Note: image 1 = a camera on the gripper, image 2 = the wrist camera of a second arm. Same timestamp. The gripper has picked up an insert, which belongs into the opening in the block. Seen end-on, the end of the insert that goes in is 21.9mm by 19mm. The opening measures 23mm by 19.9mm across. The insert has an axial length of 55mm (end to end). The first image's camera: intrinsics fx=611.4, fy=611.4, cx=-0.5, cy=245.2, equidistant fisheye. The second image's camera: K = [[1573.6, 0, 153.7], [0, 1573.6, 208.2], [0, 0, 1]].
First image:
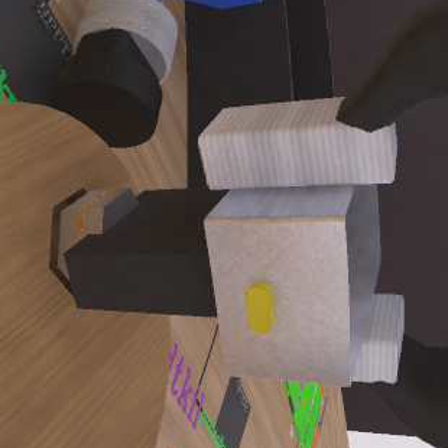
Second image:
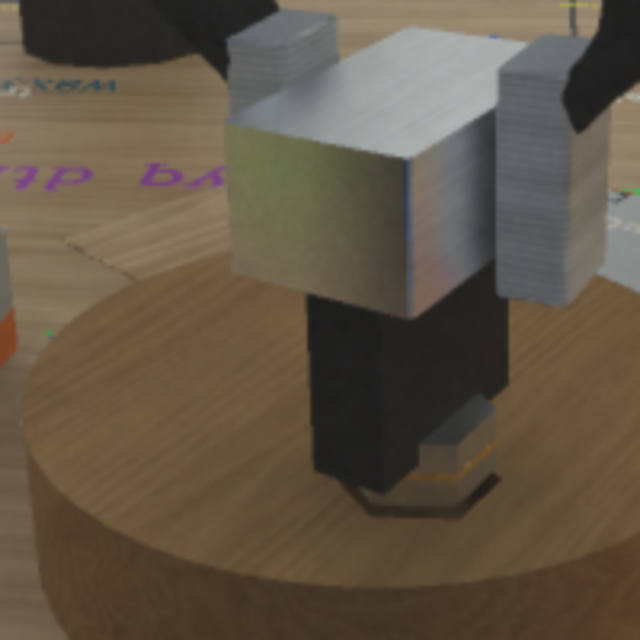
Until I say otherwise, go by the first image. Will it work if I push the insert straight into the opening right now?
Yes. It's lined up and straight, so slide it straight in.
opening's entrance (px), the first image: x=80, y=243
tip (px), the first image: x=85, y=244
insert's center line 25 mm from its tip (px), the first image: x=201, y=243
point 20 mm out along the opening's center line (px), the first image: x=170, y=243
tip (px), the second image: x=415, y=469
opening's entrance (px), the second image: x=415, y=476
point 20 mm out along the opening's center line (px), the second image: x=415, y=346
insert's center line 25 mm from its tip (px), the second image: x=412, y=304
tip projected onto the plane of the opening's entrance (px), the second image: x=415, y=476
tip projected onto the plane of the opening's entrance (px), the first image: x=80, y=244
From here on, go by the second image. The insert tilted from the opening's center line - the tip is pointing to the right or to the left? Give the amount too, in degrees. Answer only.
0°
